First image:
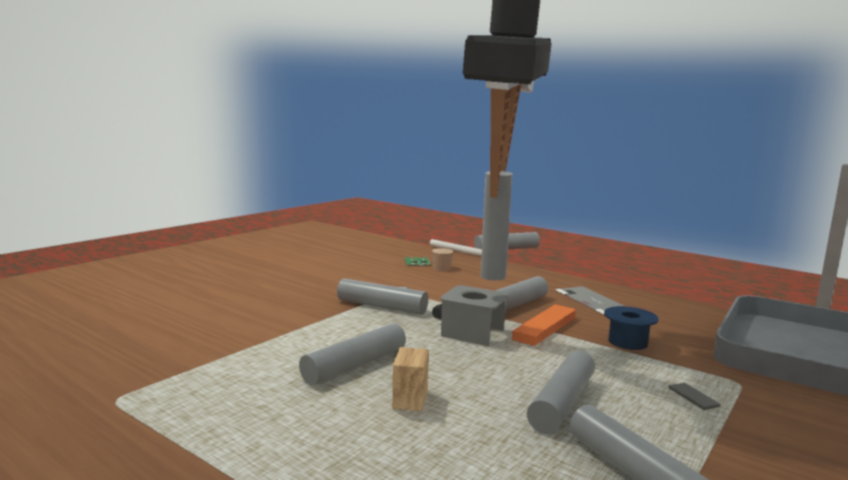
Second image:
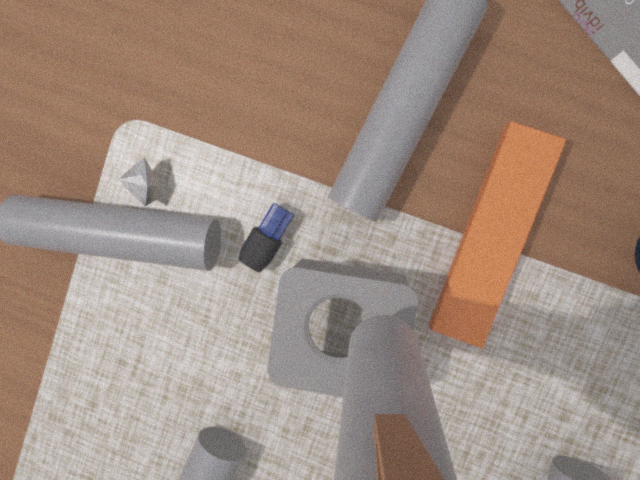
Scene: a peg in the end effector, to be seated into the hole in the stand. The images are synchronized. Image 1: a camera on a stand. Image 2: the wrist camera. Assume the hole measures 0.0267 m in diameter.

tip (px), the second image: (383, 348)
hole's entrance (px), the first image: (474, 294)
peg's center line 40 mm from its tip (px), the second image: (387, 395)
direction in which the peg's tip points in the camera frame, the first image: [-0.02, 0.96, 0.27]
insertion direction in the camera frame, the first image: [-0.03, 0.97, 0.23]
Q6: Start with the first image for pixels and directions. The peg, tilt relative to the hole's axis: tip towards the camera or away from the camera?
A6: away
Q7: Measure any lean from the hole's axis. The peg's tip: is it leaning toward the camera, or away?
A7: away
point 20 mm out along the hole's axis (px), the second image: (335, 342)
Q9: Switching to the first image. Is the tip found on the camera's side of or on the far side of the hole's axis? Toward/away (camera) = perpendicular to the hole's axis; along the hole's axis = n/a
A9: camera's side
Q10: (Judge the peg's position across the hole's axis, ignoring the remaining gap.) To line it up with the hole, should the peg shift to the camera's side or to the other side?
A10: the other side
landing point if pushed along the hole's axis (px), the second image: (382, 331)
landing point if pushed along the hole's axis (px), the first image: (492, 297)
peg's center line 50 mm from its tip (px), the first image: (495, 229)
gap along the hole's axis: 22.4 mm
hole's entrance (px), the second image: (339, 328)
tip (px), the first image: (493, 276)
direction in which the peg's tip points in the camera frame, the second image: [0.11, -0.13, 0.98]
